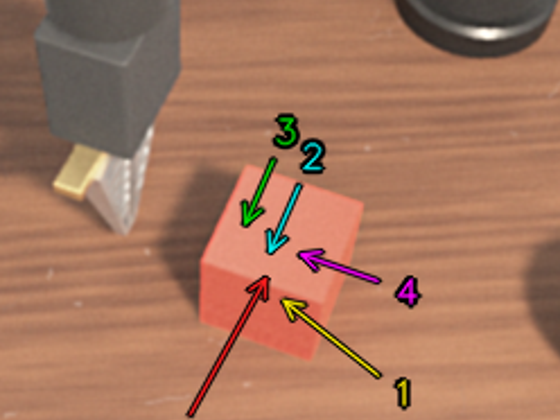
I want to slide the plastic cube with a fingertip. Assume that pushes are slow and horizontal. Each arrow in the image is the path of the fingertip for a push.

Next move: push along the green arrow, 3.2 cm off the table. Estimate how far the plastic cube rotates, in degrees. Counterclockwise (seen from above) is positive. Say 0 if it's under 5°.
28
